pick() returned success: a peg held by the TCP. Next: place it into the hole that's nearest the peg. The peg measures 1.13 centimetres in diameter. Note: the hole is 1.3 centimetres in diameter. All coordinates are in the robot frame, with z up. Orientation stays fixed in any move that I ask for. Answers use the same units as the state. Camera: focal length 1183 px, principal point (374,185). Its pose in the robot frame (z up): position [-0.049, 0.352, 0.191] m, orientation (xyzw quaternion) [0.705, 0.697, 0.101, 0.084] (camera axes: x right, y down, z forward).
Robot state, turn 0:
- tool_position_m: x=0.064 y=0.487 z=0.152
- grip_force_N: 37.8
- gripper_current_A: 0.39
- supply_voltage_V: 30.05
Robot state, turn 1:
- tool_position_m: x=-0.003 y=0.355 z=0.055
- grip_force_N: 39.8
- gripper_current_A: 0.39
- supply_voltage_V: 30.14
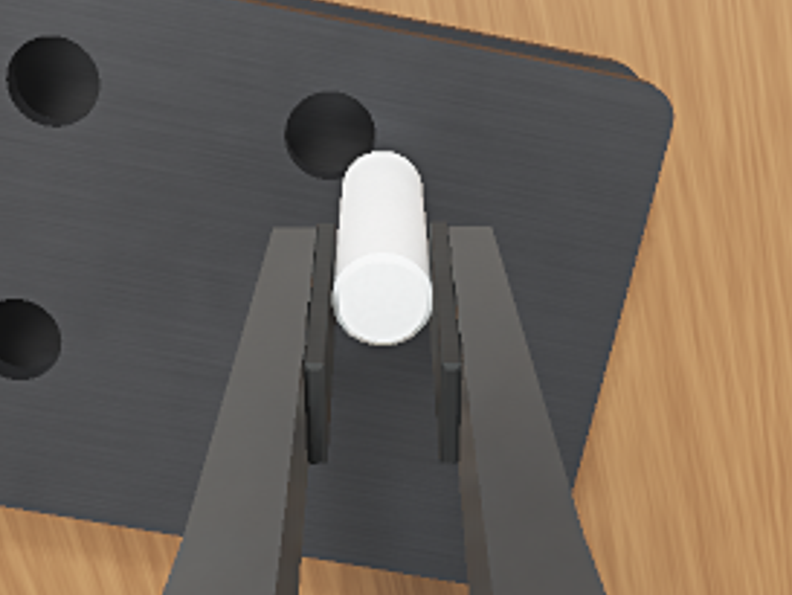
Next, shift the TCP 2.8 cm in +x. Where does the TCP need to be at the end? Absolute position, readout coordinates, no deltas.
x=0.025 y=0.355 z=0.055
